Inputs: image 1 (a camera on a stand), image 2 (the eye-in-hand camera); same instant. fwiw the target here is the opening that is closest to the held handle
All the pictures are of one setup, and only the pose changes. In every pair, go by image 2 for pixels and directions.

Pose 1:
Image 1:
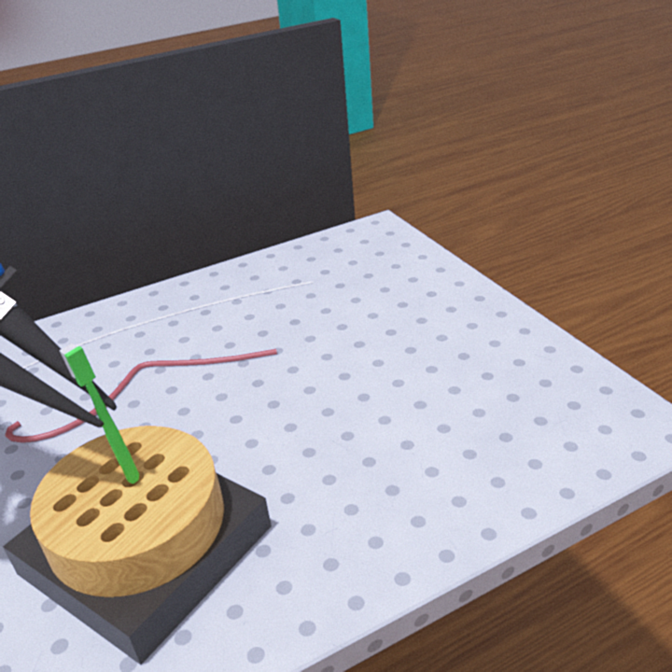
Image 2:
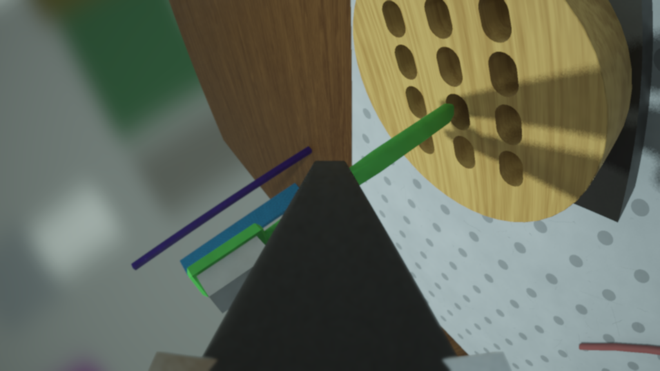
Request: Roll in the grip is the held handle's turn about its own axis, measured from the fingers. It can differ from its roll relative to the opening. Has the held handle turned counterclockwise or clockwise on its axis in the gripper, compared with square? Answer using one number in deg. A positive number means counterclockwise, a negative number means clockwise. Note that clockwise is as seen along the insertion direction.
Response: -7

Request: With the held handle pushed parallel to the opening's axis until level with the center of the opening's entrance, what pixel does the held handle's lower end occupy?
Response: (452, 109)

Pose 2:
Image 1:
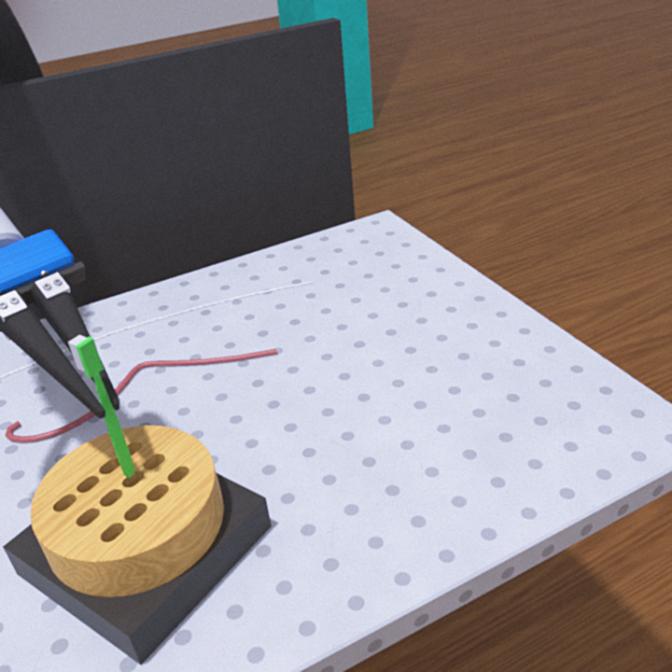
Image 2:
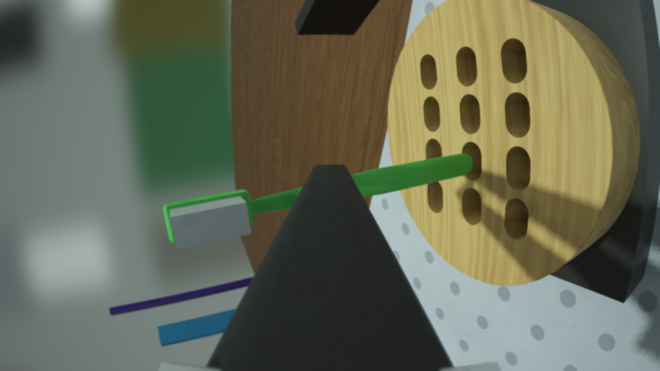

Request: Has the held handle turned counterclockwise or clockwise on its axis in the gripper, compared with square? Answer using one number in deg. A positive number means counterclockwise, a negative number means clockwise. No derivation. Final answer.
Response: 12

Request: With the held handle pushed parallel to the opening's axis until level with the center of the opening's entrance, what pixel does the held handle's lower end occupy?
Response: (474, 161)
